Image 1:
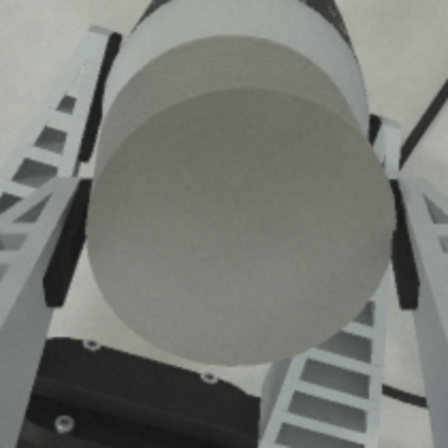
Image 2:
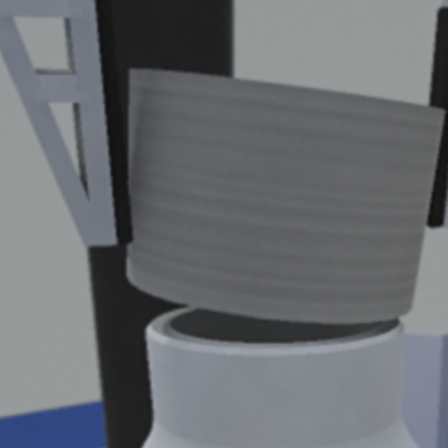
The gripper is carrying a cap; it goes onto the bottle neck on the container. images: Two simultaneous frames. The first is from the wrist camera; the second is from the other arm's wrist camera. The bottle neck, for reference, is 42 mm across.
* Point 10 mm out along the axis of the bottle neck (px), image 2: (274, 255)
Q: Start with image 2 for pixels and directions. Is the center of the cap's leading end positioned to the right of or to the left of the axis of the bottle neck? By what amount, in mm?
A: Left, 1 mm
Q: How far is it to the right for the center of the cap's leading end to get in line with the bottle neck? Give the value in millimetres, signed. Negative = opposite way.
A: 1
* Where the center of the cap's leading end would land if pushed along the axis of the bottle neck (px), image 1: (231, 155)
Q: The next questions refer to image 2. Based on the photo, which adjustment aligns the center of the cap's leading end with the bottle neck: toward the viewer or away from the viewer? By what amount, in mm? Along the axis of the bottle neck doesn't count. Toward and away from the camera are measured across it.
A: Toward, 3 mm
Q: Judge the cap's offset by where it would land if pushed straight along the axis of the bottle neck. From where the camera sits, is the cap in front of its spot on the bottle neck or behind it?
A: behind
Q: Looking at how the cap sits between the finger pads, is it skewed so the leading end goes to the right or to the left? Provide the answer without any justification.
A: Left
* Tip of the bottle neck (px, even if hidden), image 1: (229, 173)
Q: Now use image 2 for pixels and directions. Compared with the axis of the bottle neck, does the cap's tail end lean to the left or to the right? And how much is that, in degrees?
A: Right, 7 deg
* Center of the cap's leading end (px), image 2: (271, 289)
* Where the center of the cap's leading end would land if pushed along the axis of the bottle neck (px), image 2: (272, 316)
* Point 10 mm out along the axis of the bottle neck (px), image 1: (226, 193)
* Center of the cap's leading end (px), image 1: (230, 163)
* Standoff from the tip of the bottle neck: 4 mm
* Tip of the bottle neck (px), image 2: (276, 320)
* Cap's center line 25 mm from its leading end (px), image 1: (241, 225)
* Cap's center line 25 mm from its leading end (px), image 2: (287, 120)
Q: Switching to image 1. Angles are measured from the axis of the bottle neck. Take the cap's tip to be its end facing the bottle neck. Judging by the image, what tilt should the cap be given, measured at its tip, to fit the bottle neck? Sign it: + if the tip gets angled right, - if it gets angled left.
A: 7°
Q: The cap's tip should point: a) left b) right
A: b
